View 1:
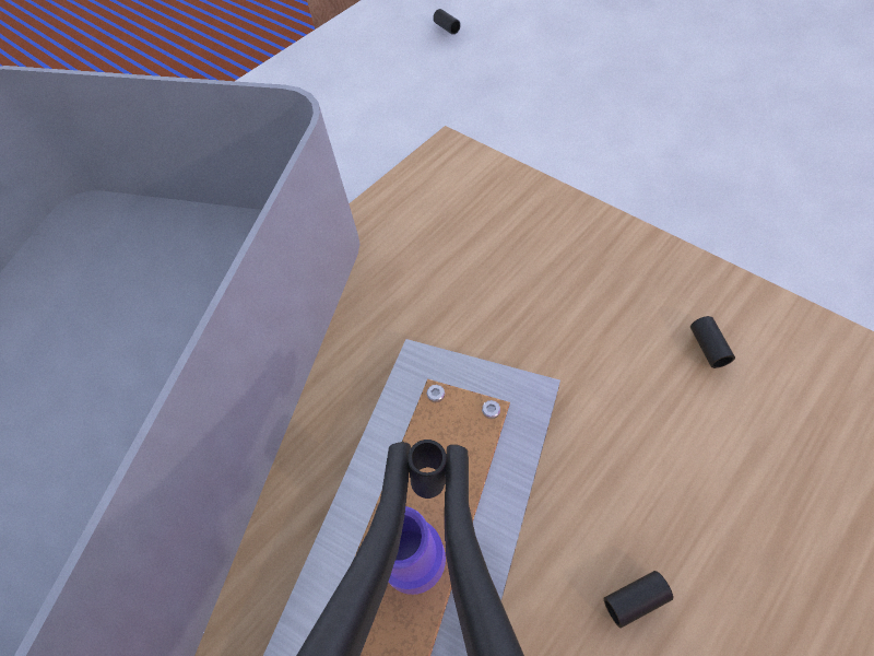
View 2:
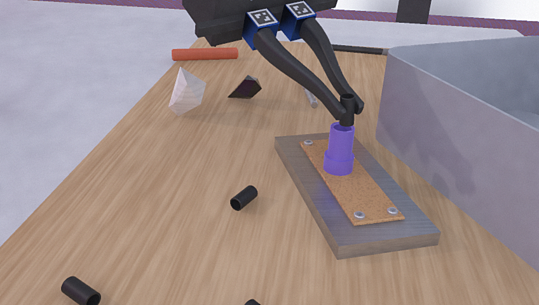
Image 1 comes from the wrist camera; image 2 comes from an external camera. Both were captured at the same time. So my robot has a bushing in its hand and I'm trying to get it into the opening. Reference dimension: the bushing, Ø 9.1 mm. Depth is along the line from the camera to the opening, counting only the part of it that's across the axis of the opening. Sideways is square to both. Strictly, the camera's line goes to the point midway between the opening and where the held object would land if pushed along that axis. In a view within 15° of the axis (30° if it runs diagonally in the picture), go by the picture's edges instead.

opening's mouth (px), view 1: (399, 536)
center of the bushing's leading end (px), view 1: (427, 481)
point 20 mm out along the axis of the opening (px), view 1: (387, 516)
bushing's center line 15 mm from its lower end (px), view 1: (427, 462)
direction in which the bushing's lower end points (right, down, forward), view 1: [-0.01, 0.54, 0.84]
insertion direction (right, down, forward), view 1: [0.09, 0.54, 0.83]
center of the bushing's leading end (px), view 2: (346, 123)
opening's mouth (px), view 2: (342, 126)
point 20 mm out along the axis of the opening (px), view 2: (345, 98)
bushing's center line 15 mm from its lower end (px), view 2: (347, 101)
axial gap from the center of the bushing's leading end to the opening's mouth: 9.0 mm
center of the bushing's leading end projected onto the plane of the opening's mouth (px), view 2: (345, 136)
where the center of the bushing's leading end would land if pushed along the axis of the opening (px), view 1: (431, 491)
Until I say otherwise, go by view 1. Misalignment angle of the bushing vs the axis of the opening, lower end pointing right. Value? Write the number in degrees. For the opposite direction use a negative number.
-4.5
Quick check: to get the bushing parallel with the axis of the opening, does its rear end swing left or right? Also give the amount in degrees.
left, 4.5°
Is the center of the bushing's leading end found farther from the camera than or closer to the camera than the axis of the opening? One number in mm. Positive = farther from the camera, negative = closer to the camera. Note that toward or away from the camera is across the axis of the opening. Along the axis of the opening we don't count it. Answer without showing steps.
6.9
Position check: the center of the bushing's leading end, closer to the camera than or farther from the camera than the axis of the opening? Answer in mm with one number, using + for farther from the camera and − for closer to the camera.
6.9
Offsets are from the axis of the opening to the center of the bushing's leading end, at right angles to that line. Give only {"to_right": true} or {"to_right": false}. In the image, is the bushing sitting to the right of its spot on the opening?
{"to_right": true}
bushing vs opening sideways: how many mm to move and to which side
12.8 mm, left
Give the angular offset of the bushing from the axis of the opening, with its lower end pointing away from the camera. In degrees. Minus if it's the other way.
2.9
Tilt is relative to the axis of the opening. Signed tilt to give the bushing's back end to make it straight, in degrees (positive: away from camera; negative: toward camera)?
+2.9°
